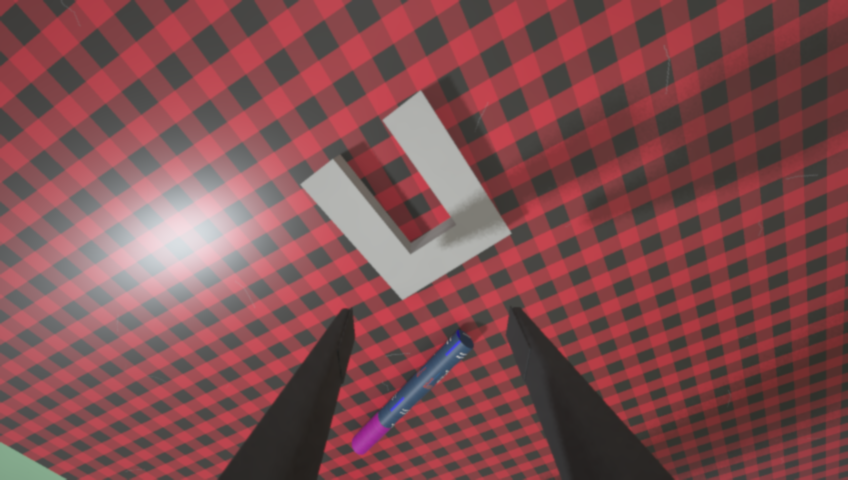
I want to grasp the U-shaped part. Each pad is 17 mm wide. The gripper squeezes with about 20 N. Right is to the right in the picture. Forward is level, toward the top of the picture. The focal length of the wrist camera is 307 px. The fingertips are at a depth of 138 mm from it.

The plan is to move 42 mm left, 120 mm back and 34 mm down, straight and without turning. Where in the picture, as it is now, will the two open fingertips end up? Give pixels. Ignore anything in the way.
(319, 428) and (417, 427)

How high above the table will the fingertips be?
32 mm

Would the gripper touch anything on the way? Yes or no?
No

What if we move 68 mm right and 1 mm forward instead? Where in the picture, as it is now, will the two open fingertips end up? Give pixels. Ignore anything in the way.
(505, 319) and (655, 317)
